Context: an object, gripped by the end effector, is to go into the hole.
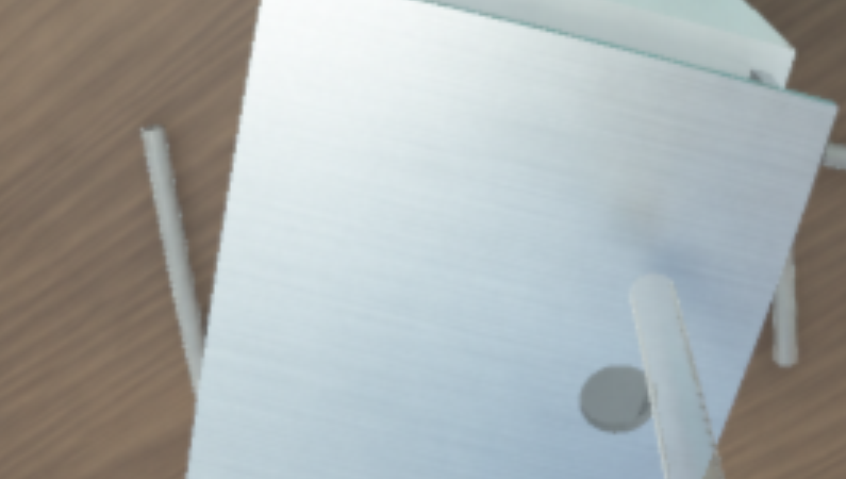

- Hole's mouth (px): [618, 399]
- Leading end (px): [652, 293]
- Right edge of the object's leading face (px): [675, 288]
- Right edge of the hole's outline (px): [657, 392]
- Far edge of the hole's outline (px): [624, 432]
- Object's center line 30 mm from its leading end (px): [687, 445]
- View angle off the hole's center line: 31°
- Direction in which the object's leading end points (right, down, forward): [0.05, -0.47, 0.88]
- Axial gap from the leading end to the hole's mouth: 12.2 mm
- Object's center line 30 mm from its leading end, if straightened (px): [681, 418]
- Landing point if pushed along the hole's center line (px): [643, 255]
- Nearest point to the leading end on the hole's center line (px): [624, 445]
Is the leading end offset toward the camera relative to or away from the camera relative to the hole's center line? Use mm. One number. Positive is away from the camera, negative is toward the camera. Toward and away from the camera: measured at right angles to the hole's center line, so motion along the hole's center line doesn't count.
-21.4
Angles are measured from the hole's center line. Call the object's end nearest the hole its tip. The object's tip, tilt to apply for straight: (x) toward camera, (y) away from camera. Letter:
y
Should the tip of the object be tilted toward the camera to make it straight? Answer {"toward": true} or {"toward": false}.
{"toward": false}
